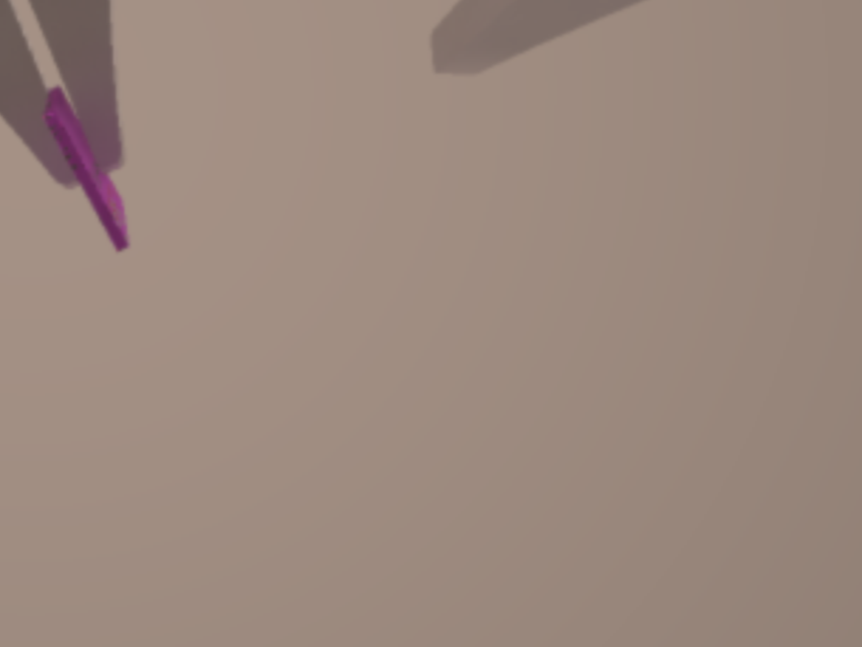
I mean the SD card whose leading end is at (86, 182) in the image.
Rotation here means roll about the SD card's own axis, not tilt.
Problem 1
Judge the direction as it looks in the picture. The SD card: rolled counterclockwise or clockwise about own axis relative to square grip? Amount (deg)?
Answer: counterclockwise, 4.2°
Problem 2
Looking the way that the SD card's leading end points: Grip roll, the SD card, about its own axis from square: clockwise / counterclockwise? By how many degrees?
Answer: clockwise, 4.2°
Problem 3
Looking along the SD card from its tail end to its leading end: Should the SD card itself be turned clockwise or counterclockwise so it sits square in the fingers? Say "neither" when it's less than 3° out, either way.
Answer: counterclockwise
